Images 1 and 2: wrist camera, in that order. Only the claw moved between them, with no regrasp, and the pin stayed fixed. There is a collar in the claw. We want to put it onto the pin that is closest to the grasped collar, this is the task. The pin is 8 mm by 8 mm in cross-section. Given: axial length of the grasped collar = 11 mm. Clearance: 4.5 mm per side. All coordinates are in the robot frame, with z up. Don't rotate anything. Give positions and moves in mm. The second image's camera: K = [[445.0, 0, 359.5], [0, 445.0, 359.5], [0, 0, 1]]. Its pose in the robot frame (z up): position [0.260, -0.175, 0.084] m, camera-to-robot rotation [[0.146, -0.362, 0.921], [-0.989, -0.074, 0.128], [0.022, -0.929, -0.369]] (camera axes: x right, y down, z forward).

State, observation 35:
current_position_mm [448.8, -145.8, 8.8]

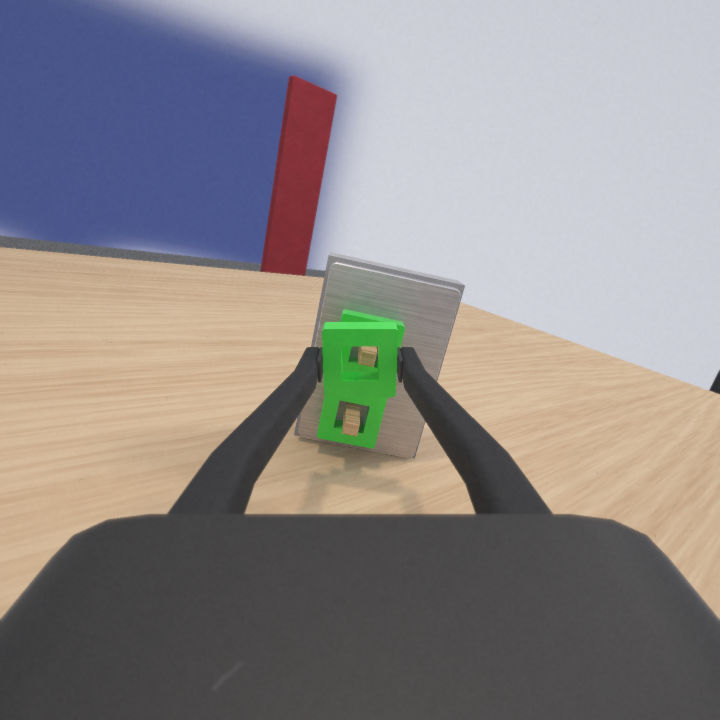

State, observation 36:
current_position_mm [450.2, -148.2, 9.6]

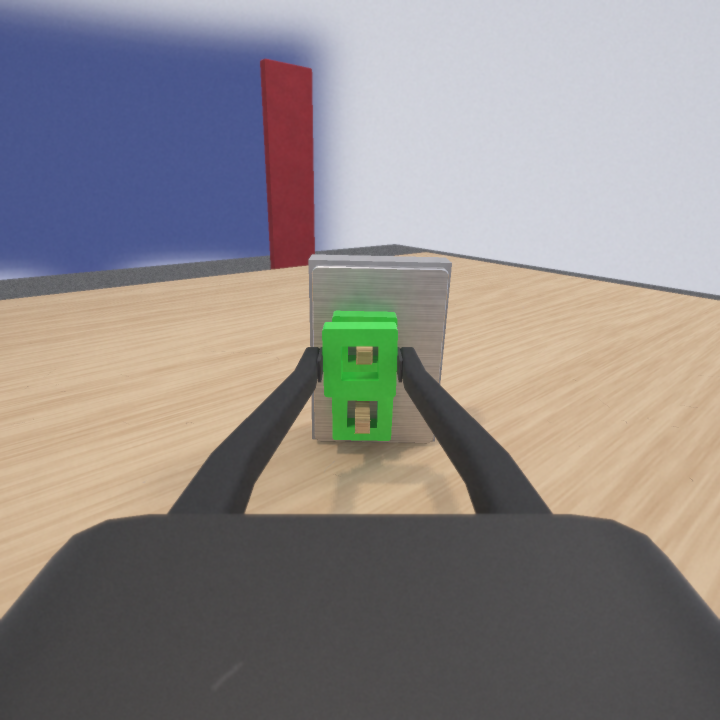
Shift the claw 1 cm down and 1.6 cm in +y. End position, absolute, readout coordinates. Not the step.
[450.2, -132.2, -0.4]
